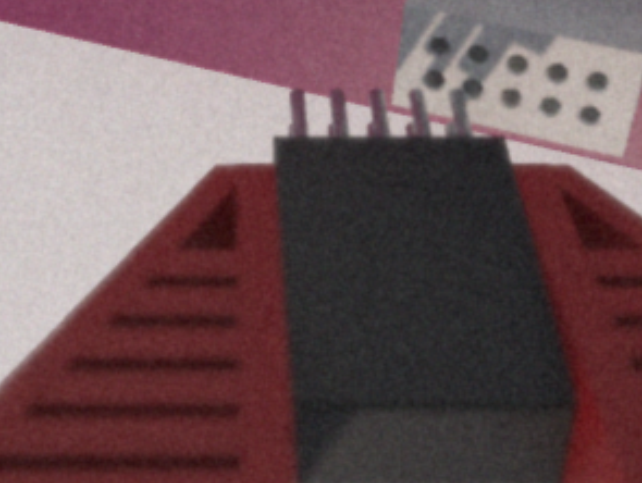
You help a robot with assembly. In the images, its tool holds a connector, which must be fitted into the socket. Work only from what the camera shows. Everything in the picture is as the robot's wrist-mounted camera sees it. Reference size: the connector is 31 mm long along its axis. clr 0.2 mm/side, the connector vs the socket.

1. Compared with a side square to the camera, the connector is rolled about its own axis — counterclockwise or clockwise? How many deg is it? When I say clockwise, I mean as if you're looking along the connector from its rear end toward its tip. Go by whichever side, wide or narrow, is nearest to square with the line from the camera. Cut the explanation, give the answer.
11° clockwise

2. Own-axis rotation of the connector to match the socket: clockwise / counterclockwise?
Clockwise

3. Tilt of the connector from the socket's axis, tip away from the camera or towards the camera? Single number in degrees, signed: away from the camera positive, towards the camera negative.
8

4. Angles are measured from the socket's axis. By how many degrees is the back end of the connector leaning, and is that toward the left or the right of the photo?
19°, toward the right.

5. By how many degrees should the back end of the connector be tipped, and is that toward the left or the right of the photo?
19°, toward the left.

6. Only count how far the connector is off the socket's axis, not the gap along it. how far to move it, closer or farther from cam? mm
closer, 4.2 mm

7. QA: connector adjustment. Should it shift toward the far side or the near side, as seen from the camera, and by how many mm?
Near side, 4.2 mm

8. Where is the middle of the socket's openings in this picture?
[514, 81]

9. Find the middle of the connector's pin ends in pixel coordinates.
[375, 111]

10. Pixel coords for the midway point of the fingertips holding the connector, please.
[389, 196]

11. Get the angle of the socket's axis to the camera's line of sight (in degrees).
33

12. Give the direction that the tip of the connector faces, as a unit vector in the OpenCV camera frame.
[0.00, -0.60, 0.80]

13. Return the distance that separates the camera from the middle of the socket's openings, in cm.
9.7 cm

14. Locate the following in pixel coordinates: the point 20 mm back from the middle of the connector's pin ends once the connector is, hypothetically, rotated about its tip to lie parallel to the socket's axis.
[274, 305]

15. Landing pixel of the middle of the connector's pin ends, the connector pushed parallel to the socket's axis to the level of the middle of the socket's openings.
[388, 85]
